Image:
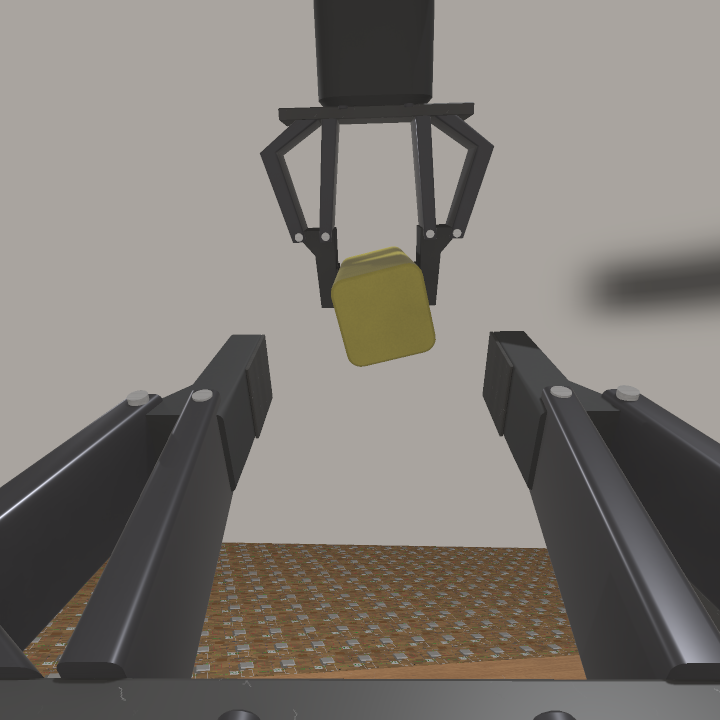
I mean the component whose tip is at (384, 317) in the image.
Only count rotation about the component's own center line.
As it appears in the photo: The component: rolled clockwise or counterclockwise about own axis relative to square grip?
Counterclockwise
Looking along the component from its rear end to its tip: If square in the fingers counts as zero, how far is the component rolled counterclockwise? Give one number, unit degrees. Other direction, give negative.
-13
